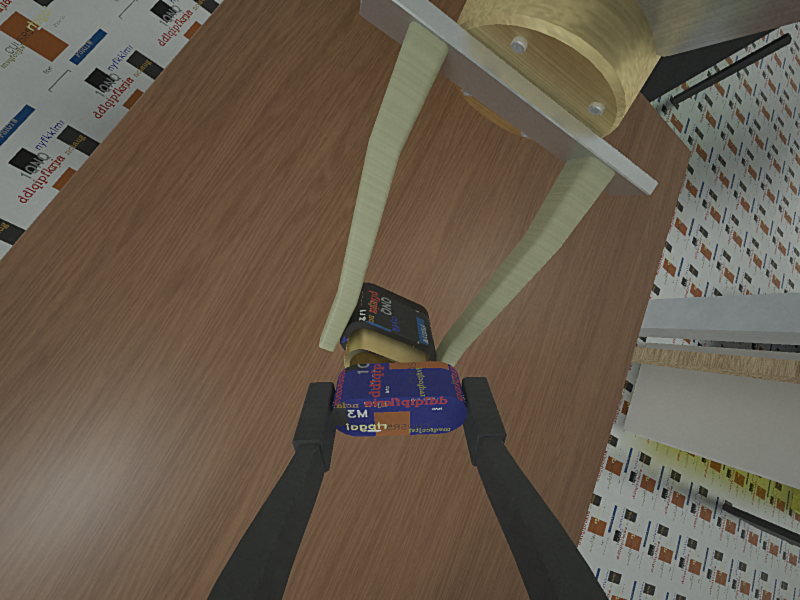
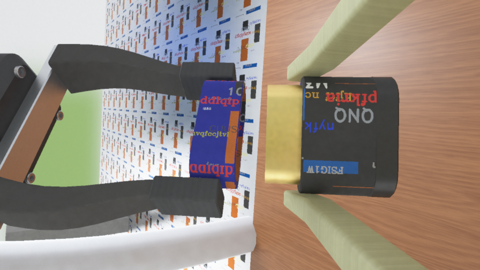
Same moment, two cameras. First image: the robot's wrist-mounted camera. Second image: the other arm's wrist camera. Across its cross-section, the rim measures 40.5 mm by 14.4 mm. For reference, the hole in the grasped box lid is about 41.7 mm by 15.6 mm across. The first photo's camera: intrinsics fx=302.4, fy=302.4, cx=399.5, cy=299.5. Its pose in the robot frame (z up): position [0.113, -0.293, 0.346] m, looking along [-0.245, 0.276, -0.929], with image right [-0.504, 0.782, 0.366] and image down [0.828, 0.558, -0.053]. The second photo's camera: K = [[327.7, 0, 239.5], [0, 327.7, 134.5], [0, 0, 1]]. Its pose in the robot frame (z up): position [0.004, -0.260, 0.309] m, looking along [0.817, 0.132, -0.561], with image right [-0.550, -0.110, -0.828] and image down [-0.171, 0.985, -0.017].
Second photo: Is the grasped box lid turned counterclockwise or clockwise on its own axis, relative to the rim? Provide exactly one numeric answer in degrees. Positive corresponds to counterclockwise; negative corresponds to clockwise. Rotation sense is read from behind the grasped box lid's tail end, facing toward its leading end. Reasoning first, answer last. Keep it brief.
Across its leading end, its midline runs from (235, 186) to (245, 87)
Matched to the rim, that would run from (238, 190) to (243, 74)
So it's rolled about 30° counterclockwise
Answer: 30

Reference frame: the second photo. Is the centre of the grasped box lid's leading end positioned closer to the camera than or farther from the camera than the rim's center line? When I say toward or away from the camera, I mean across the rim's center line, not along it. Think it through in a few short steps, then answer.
The second photo: leading end at (241, 132), rim at (266, 133)
The first photo: leading end at (398, 381), rim at (390, 372)
Let g be the gap along the axis, d the offset away from the second photo's camera, and s the offset downward in the second photo
s ≈ -0.2 mm
In the second photo it looks 10.0 mm out along the axis: 1.0 g - 0.01 d = 10.0
In the first photo it looks 3.2 mm out along the axis: 0.71 g + 0.6 d + 0.37 s = 3.2
Solving: g = 9.9 mm, d = -6.3 mm
Answer: closer

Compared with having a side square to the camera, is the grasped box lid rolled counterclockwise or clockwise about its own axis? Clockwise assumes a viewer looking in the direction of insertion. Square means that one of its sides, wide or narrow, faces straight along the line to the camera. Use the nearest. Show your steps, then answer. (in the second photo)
Across its leading end, its midline runs from (235, 186) to (245, 87)
Square to the camera, that would run from (238, 190) to (243, 74)
So it's rolled about 33° counterclockwise
Answer: counterclockwise

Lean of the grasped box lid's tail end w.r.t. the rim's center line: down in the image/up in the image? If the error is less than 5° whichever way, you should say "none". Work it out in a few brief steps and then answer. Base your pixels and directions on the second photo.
Leading end at (241, 132)
10 mm back along its center line: (216, 131)
If it were straight, that would be at (216, 131)
The difference has a component of 0.3 px up in the image
At about 2.5 px/mm, that's 0.3 / 2.5 = 0.1 mm
Its tail end leans asin(0.1 / 10) = 1° that way, so its leading end points down in the image
Answer: none
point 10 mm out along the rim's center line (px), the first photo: (390, 391)
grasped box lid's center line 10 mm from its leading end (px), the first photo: (398, 402)
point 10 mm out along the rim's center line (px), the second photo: (242, 133)
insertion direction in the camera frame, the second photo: [1.00, 0.03, -0.09]
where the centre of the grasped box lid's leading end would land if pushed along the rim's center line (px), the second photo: (266, 133)
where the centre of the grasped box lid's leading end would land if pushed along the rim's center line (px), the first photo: (397, 363)
